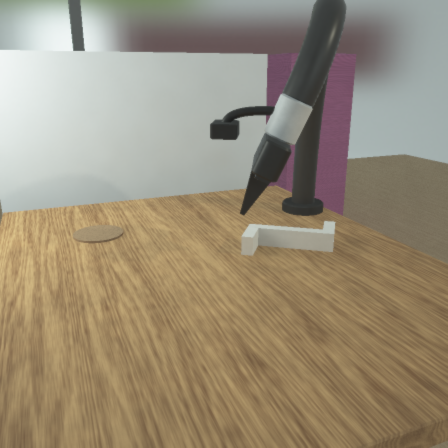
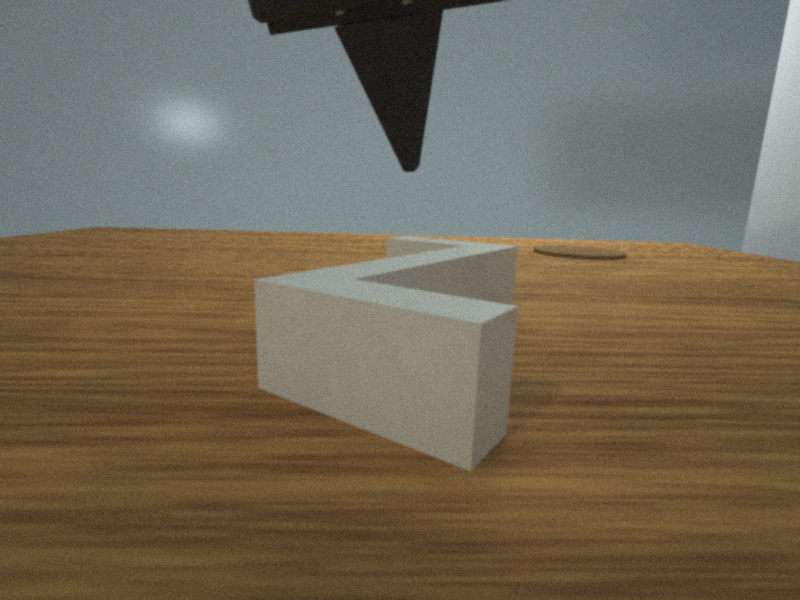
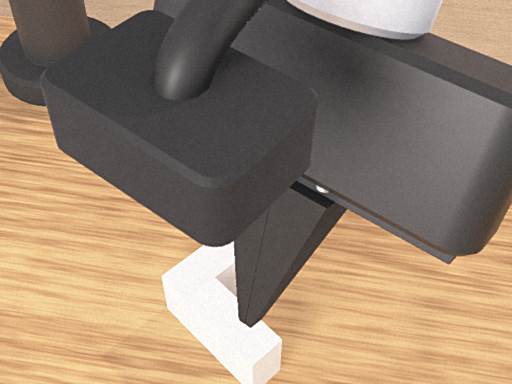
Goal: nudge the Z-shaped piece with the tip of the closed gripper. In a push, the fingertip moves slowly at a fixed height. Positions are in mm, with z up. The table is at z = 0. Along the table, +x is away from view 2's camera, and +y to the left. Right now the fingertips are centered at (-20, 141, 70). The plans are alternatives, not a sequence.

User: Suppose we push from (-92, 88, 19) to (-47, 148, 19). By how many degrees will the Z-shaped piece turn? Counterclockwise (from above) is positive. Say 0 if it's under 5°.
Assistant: 35

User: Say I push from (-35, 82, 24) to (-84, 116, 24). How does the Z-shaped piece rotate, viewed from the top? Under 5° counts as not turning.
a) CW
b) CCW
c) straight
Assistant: c

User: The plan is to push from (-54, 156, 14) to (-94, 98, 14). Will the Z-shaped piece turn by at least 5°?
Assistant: Yes.

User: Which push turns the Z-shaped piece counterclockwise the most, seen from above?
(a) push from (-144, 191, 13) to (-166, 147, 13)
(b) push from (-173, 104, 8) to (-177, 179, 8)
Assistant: (a)

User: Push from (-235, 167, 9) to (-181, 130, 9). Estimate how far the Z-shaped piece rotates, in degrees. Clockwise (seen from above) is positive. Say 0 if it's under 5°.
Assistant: -7

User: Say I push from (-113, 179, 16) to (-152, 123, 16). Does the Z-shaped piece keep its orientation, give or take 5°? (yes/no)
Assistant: no

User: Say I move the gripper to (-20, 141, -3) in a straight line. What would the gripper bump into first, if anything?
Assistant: The Z-shaped piece

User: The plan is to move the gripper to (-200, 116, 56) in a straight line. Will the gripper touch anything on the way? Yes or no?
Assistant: No

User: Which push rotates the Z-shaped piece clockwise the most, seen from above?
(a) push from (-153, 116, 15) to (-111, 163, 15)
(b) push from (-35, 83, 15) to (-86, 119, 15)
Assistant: (a)

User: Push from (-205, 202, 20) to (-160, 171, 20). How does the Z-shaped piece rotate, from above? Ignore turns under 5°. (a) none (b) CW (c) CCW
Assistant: a
